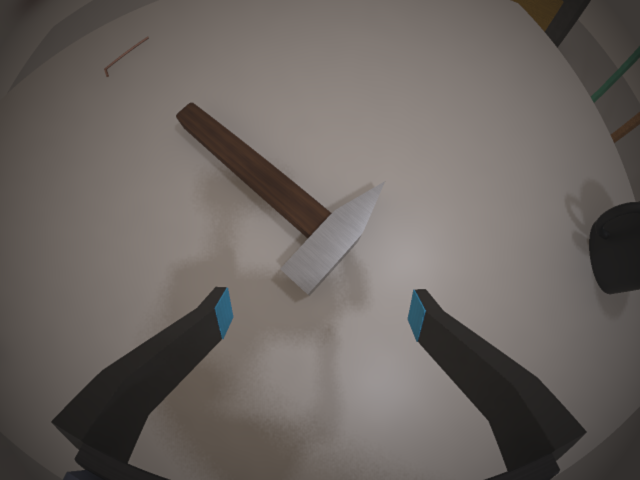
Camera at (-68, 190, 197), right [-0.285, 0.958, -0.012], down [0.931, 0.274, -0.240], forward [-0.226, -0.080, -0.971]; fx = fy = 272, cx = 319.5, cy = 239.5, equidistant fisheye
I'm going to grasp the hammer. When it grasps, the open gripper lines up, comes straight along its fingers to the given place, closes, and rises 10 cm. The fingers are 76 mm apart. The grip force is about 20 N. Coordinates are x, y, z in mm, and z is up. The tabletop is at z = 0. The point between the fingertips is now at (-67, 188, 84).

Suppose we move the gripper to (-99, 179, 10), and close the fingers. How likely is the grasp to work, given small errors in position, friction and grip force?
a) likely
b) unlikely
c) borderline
a
